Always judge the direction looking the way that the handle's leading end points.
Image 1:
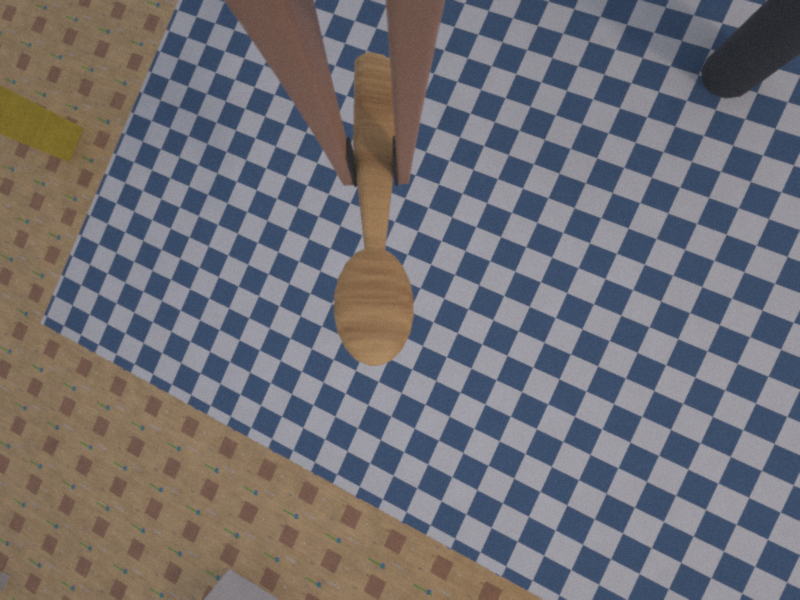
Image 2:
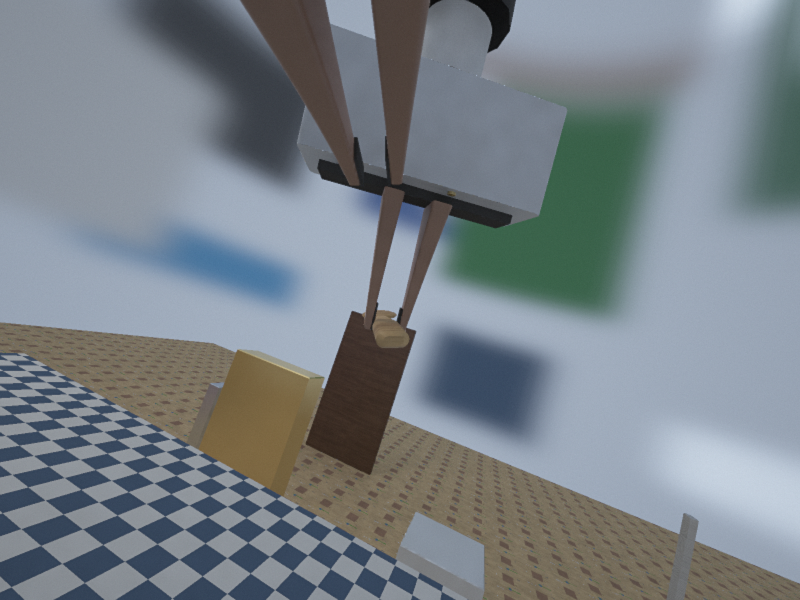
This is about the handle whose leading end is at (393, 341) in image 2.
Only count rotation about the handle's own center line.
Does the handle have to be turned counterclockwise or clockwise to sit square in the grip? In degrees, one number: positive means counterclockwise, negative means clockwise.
14
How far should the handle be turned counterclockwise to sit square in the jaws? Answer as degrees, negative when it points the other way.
14
